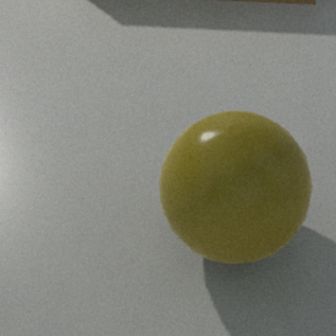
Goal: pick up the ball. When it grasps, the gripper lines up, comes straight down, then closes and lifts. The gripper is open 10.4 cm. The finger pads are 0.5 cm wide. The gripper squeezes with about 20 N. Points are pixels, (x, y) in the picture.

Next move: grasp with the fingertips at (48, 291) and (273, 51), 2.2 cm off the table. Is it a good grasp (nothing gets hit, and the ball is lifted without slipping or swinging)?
No.
